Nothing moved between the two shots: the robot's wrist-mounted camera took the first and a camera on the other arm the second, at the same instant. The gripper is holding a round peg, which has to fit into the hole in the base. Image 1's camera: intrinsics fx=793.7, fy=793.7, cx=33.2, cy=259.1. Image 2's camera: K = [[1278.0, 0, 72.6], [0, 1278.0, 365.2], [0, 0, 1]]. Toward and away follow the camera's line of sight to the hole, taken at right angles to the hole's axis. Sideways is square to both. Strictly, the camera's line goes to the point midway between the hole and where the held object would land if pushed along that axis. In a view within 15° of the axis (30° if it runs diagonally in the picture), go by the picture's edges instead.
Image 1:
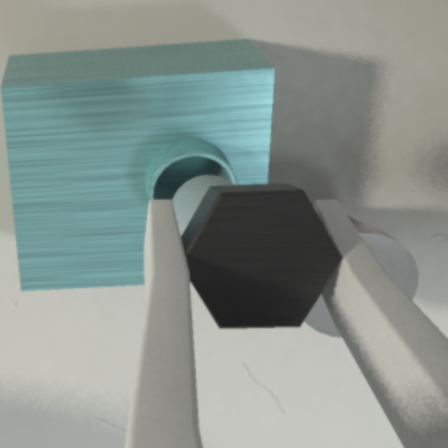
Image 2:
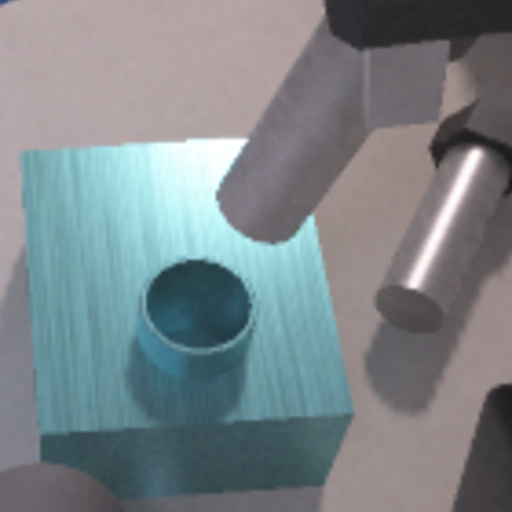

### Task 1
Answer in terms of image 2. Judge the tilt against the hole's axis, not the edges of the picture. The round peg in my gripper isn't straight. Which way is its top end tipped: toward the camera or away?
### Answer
Away from the camera.
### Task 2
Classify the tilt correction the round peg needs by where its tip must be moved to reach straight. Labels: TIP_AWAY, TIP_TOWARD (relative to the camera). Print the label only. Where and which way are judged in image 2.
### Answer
TIP_AWAY
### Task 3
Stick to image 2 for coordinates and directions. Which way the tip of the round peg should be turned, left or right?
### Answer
It should be turned to the right.
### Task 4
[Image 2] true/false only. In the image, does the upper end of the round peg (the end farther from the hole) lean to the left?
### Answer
false
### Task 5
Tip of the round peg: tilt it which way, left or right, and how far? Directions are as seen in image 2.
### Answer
16° to the right
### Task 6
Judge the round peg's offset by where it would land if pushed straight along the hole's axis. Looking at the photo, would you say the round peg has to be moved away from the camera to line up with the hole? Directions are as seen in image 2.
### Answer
No
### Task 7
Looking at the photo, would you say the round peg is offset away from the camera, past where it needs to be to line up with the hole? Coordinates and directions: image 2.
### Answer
Yes
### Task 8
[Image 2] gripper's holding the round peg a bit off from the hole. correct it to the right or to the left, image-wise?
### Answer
to the left
